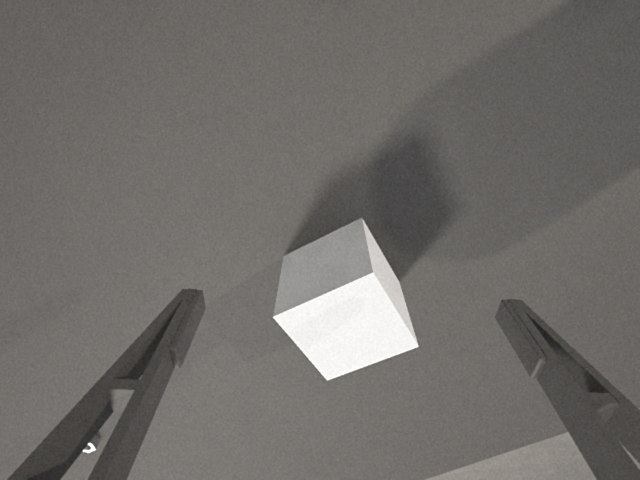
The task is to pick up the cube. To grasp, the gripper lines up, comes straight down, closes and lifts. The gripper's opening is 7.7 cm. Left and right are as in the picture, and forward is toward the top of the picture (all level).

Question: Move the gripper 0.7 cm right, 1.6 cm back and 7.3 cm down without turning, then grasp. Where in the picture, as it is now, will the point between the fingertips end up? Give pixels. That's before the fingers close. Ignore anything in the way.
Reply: [354, 224]

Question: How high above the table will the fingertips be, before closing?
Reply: 0.4 cm

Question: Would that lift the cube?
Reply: No.
